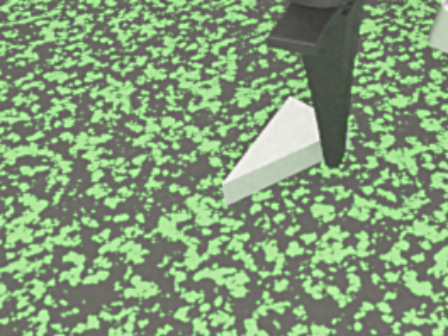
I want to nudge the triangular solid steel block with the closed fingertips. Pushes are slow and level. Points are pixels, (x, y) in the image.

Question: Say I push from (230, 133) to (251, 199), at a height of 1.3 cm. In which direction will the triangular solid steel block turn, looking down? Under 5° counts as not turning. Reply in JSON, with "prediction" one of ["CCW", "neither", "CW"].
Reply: {"prediction": "CCW"}
